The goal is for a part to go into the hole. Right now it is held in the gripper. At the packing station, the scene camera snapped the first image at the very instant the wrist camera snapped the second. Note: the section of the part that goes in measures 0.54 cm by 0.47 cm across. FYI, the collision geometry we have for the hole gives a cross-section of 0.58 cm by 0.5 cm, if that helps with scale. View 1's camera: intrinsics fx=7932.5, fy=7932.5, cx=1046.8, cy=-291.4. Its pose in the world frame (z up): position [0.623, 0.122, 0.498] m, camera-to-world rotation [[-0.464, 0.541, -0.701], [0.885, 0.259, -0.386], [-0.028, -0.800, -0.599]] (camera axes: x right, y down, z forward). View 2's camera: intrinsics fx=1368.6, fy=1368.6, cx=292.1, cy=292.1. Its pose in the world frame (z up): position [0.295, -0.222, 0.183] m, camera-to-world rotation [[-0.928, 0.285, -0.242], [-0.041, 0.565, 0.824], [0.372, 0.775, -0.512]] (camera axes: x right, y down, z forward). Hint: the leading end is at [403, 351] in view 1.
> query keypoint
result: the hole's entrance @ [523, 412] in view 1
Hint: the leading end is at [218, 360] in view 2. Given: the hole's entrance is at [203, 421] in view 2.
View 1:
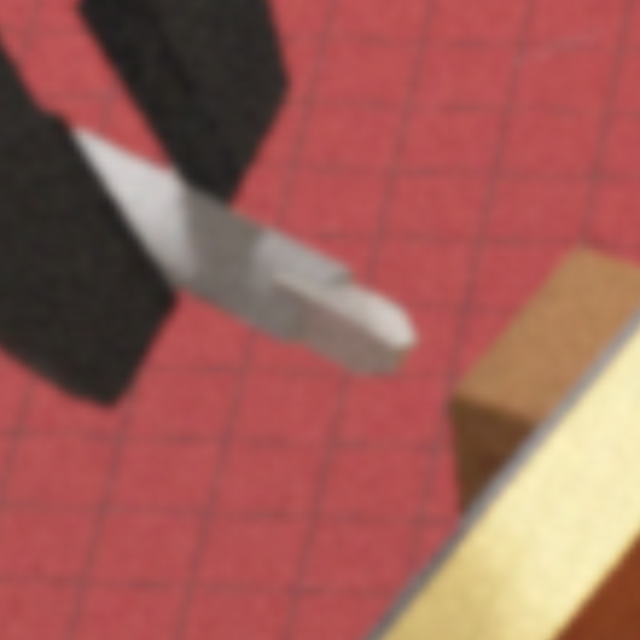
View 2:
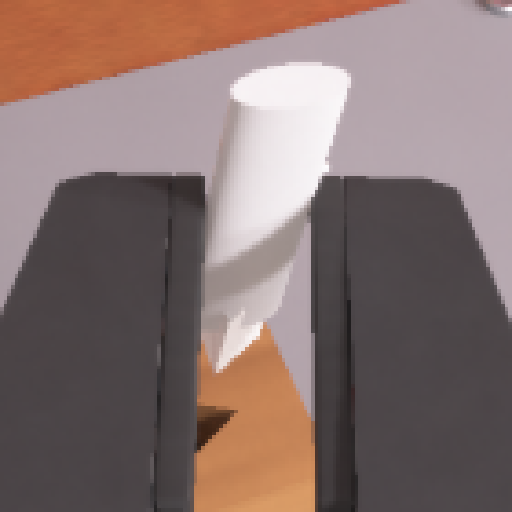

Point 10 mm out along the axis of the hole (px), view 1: [402, 370]
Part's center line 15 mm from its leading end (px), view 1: [239, 266]
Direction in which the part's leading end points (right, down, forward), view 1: [0.82, 0.37, -0.44]
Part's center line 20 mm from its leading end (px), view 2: [256, 219]
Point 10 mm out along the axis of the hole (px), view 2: [202, 363]
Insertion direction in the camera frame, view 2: [-0.04, 0.56, 0.82]
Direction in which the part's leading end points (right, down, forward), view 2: [-0.18, 0.55, 0.81]
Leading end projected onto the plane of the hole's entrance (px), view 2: [218, 422]
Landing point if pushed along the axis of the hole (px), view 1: [532, 395]
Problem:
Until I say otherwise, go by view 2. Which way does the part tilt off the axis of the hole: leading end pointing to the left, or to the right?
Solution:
Left
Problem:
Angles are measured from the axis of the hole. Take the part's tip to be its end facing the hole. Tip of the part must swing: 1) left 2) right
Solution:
2
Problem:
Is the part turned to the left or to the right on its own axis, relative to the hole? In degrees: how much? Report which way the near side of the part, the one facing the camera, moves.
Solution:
2 deg left
